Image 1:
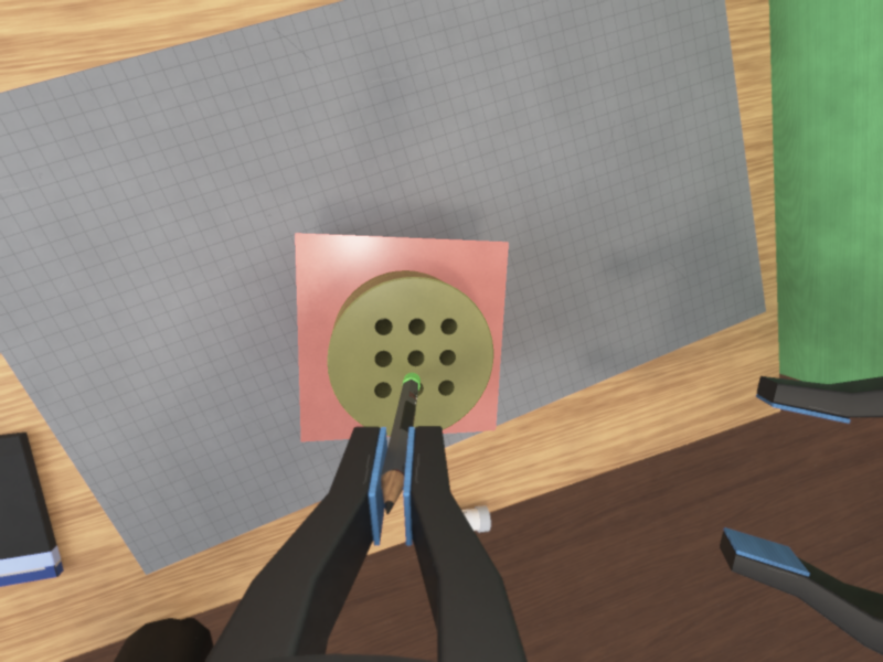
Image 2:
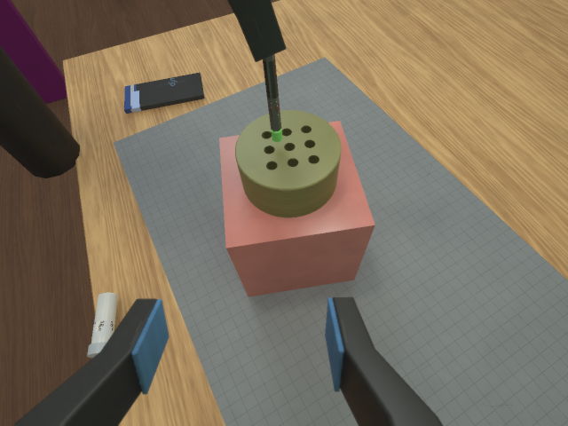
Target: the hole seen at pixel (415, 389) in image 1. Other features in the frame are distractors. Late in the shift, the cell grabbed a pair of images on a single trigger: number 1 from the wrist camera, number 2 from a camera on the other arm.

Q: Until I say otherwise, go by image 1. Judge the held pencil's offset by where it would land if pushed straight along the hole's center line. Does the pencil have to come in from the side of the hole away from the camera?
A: No

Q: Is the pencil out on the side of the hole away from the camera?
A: No

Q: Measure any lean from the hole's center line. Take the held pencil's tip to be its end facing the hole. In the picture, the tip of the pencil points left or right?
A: right

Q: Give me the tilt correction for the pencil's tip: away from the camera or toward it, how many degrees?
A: Toward the camera, 4°

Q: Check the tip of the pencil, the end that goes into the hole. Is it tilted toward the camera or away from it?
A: Away from it
